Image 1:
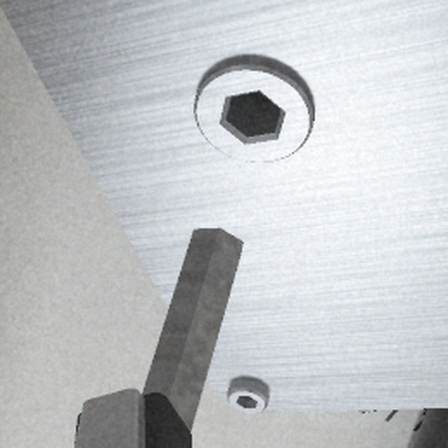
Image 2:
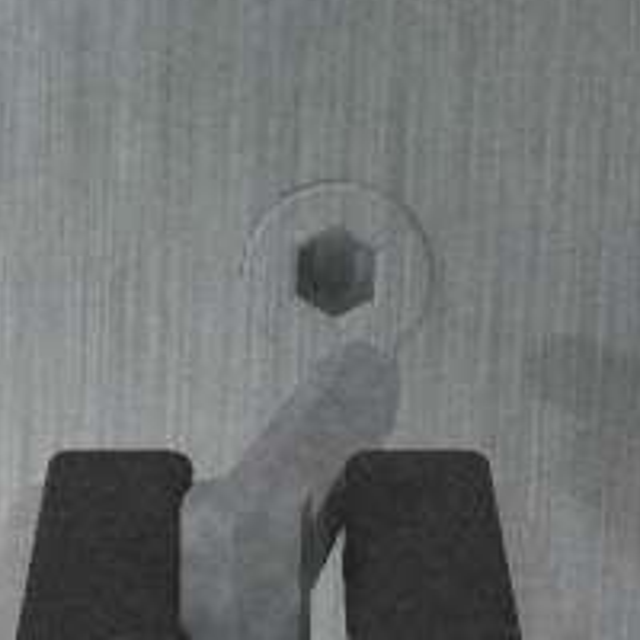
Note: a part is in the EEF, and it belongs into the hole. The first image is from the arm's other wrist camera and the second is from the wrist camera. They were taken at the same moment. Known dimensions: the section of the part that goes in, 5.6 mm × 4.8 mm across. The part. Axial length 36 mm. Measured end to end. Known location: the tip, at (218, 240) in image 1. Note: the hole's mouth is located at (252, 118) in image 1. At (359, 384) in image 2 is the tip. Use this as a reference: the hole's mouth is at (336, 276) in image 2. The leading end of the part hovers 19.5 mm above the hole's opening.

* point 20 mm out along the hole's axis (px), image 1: (214, 249)
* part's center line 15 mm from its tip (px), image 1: (175, 383)
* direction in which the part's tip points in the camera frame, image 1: [0.28, -0.86, 0.43]
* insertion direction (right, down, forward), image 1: [0.24, -0.74, 0.63]
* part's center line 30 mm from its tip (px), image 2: (261, 540)
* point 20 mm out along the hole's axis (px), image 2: (349, 380)
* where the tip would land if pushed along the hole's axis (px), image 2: (344, 283)
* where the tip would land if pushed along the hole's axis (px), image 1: (254, 113)
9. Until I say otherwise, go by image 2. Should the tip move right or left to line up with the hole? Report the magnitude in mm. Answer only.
left, 1 mm
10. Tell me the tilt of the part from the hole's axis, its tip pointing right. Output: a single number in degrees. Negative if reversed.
10
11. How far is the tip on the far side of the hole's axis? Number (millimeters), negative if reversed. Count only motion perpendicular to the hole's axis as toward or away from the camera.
1
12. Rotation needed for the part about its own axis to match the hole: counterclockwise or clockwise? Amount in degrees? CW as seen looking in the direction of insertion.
clockwise, 2 degrees
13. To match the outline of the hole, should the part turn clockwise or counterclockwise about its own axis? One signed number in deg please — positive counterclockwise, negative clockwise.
-2
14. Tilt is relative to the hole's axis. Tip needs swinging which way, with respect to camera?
Toward the camera.
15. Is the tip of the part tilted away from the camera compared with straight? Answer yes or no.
yes
